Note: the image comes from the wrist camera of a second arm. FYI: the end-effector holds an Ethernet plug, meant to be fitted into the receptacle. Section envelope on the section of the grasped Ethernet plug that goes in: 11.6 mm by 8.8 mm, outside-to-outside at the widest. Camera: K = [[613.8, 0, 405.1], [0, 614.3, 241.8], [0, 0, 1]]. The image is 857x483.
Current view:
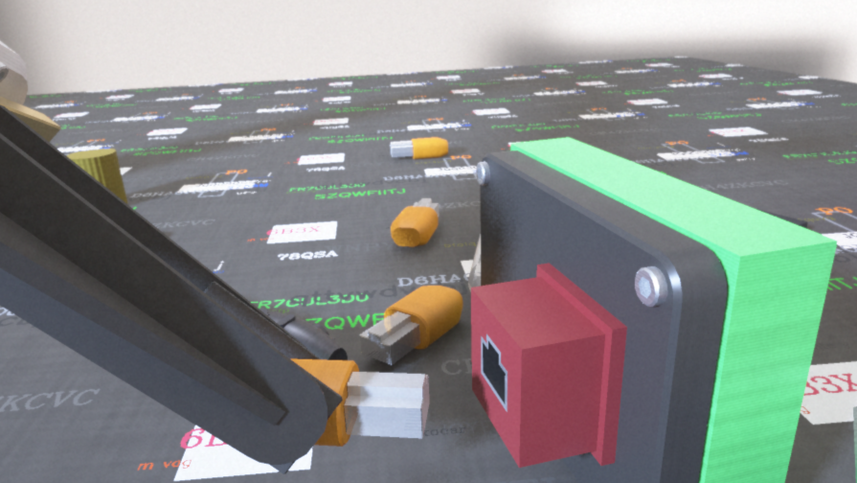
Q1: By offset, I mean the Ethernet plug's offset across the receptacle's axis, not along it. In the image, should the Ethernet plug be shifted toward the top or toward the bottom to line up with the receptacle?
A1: Toward the top
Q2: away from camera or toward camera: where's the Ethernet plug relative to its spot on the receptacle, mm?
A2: away from camera, 1.5 mm
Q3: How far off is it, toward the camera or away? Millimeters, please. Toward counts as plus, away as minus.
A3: -1.5 mm
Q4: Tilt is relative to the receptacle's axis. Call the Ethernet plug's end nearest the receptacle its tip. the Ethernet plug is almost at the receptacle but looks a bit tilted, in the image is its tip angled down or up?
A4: its tip is angled down.
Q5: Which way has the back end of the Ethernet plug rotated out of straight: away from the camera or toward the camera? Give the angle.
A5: Away from the camera, 18°
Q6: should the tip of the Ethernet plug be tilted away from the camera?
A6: yes
